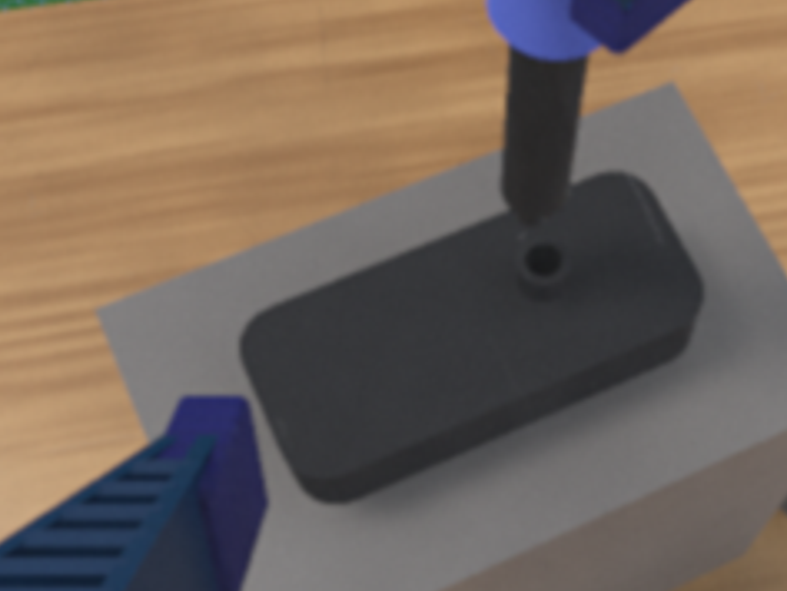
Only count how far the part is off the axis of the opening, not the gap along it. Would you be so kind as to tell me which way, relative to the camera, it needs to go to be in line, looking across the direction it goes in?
Toward the camera

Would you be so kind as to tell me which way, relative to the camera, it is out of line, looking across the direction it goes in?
Away from the camera

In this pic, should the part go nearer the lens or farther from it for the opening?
Nearer

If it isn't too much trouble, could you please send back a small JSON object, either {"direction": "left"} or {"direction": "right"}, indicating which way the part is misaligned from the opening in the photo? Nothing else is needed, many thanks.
{"direction": "left"}

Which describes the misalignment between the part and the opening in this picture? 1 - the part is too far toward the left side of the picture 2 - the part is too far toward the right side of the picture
1

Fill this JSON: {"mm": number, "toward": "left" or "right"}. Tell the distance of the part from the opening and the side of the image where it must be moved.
{"mm": 2, "toward": "right"}

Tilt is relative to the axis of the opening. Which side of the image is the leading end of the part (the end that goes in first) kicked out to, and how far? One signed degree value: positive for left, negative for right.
2°

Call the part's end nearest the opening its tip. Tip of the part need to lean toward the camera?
No
